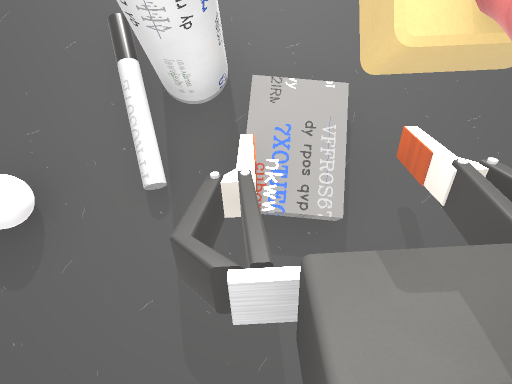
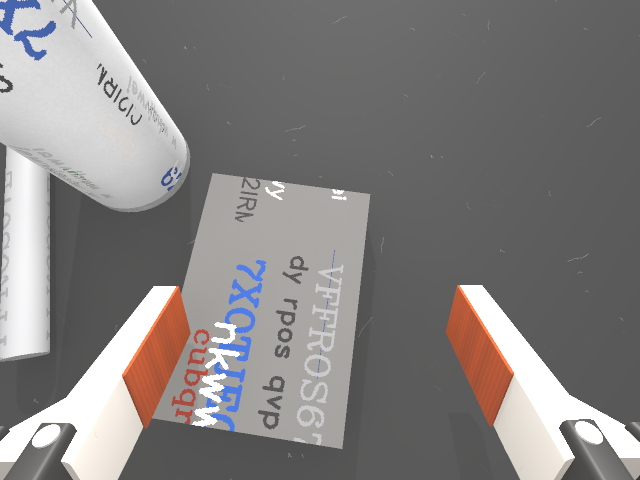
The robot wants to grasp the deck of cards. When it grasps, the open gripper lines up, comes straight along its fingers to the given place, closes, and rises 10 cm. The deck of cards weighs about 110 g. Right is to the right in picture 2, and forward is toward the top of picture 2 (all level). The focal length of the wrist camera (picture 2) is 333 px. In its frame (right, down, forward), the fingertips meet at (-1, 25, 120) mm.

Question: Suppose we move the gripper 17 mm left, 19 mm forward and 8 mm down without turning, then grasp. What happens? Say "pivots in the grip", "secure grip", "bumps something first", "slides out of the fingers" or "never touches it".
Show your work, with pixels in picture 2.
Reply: Open fingertips: (155, 263) and (395, 262)
Their height above the table: 22 mm
Way in: clear.
The fingers overlap it by 7 mm from their tips.
Width at the pads: 71 mm
Once gripped, the pads press on it about 10° from head-on.
Weight: about 110 g
Center of mass: (273, 298)
The pads can hold that.
Answer: secure grip

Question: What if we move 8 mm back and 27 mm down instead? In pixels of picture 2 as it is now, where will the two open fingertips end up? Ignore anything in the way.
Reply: (207, 334) and (429, 333)

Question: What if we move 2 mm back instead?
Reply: (184, 315) and (451, 314)
